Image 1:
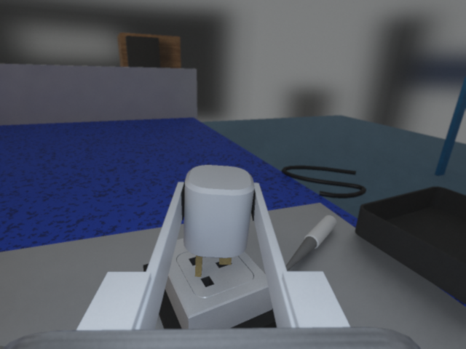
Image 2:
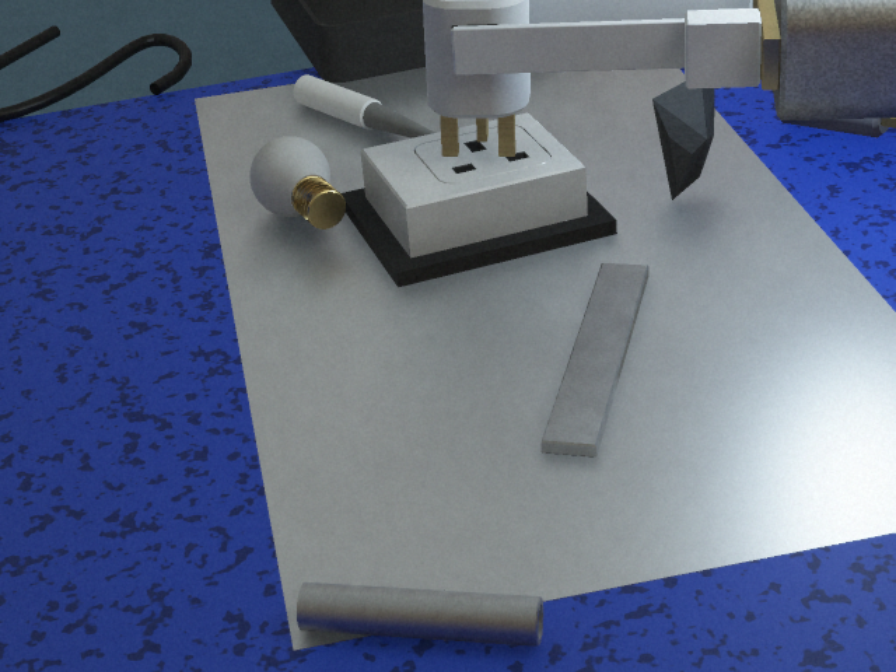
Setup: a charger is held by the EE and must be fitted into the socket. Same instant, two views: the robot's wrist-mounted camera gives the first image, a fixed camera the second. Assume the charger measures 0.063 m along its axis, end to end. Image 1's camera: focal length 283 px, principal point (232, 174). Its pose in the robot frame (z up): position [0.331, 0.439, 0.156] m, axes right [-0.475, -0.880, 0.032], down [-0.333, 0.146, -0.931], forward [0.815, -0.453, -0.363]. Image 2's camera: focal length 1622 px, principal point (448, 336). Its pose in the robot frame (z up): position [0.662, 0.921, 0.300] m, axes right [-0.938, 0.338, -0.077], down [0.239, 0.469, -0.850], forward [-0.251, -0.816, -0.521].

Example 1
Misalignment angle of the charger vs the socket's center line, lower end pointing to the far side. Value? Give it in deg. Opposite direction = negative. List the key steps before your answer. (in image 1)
If it were straight, the charger would be seen about 51° from end-on
It's seen about 50° from end-on
Its top leans 51 - 50 = 1° to the near side, so its lower end points to the far side
Answer: 1
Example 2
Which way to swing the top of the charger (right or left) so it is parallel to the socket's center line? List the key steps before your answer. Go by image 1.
Lower end at (213, 262)
50 mm back along its center line: (218, 196)
If it were straight, that would be at (214, 195)
The difference has a component of 4.3 px right
At about 1.65 px/mm, that's 4.3 / 1.65 = 2.6 mm
Its top leans asin(2.6 / 50) = 3° that way, so its lower end points left
Answer: Left
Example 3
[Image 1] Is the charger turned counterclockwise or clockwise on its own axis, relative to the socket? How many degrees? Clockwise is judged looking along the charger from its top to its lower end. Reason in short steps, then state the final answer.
Across its lower end, its midline runs from (196, 262) to (230, 263)
Matched to the socket, that would run from (197, 267) to (228, 258)
So it's rolled about 26° clockwise
Answer: Clockwise, 26°
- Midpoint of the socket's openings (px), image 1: (213, 266)
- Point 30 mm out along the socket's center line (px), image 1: (214, 228)
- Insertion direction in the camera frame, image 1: [-0.03, 0.93, 0.36]
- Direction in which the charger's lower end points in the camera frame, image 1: [-0.09, 0.92, 0.39]
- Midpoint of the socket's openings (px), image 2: (481, 153)
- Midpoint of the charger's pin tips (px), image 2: (481, 146)
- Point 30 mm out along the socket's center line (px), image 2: (476, 82)
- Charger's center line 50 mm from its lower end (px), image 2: (476, 22)
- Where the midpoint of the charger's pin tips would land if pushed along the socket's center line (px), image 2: (481, 153)
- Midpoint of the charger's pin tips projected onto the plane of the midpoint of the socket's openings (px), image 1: (213, 266)
